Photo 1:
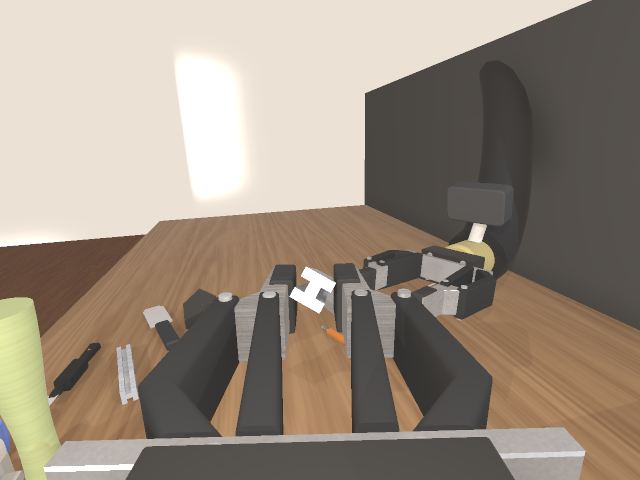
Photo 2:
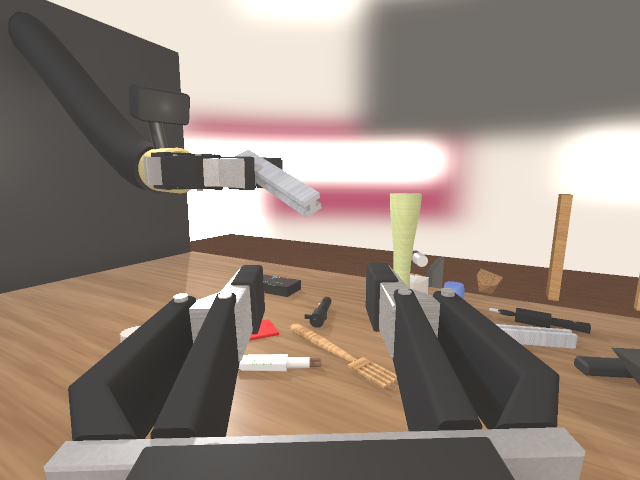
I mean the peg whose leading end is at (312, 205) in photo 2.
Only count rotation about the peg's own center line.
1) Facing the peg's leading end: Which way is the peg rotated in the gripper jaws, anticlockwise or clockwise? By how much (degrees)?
30° anticlockwise
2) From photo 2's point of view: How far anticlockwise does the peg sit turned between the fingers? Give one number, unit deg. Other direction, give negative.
30
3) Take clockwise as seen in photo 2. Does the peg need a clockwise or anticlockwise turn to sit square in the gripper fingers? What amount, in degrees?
30° clockwise
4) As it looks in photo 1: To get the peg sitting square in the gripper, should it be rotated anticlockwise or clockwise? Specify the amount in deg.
30° anticlockwise
